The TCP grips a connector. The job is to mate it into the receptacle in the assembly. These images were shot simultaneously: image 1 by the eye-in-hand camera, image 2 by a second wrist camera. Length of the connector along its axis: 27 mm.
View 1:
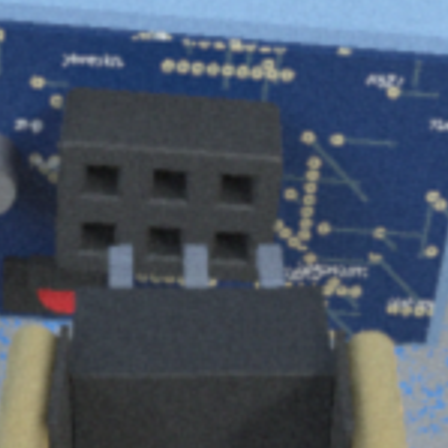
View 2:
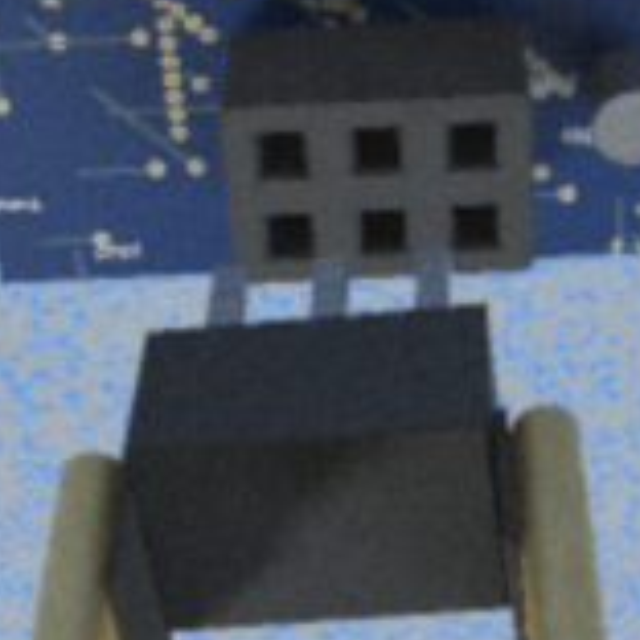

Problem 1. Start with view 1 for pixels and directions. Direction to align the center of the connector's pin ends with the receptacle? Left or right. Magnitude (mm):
left, 3 mm
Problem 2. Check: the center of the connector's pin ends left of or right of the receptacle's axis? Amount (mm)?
right, 3 mm
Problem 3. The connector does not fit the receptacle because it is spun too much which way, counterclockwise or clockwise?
counterclockwise
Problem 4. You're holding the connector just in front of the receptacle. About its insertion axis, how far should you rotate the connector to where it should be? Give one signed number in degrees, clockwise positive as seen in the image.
+4°
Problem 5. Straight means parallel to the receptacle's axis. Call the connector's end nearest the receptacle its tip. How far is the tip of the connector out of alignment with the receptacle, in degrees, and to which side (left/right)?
2 degrees, left
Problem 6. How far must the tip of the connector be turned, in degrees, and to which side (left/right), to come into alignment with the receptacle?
2 degrees, right
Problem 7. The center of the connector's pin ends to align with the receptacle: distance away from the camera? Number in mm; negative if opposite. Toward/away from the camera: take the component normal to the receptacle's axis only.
+1
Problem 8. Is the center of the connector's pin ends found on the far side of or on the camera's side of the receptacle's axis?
camera's side
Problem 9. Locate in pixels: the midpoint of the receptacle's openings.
(166, 215)
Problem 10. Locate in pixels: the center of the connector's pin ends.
(194, 285)
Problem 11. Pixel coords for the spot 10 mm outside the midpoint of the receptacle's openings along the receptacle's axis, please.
(164, 263)
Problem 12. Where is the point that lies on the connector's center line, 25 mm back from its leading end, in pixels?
(201, 430)
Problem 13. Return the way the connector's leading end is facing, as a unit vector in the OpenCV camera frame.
[-0.04, -0.57, 0.82]
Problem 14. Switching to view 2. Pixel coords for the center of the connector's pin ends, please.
(339, 312)
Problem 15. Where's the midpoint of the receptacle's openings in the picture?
(380, 191)
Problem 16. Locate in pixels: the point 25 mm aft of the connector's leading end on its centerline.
(322, 516)
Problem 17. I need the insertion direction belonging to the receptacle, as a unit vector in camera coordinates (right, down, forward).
[0.01, -0.58, 0.81]
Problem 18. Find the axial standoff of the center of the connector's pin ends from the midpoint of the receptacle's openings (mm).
16 mm
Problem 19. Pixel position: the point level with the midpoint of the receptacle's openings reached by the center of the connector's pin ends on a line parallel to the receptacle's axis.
(341, 207)
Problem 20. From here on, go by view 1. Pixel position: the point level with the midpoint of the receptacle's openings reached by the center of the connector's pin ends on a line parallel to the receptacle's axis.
(195, 207)
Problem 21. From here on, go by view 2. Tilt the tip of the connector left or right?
Left
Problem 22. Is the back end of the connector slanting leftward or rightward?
It slants leftward.
